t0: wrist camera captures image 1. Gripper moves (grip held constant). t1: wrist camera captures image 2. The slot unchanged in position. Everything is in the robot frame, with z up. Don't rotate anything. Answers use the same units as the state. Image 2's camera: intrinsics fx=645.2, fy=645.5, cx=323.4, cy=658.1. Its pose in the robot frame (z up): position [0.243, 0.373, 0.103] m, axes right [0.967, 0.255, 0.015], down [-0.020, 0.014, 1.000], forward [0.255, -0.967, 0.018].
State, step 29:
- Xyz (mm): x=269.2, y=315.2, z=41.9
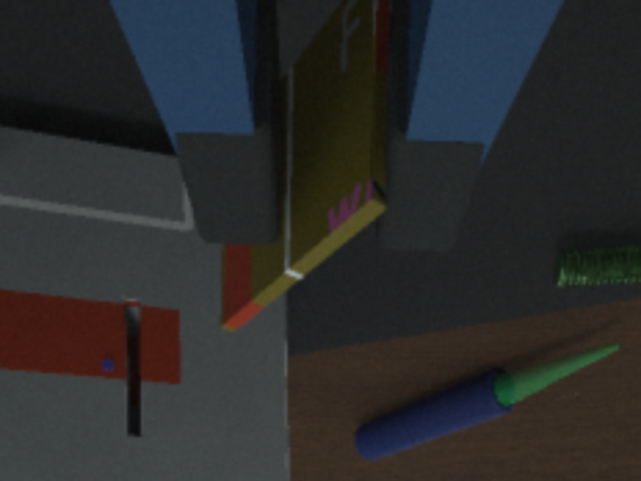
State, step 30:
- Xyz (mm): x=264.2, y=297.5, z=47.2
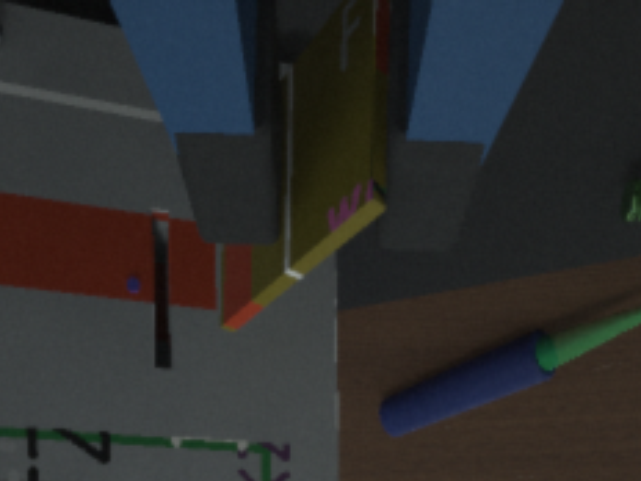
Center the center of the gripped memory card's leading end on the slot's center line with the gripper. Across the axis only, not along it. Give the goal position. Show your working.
Now at x=264.2, y=297.5, z=47.2
Move by x=-8.8, y=0.0, z=-0.6
x: 264.2 - 8.8 = 255.4
y: 297.5 + 0.0 = 297.5
z: 47.2 - 0.6 = 46.6
=> x=255.4, y=297.5, z=46.6

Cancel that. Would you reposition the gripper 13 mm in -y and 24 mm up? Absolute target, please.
x=264.2, y=284.5, z=71.2
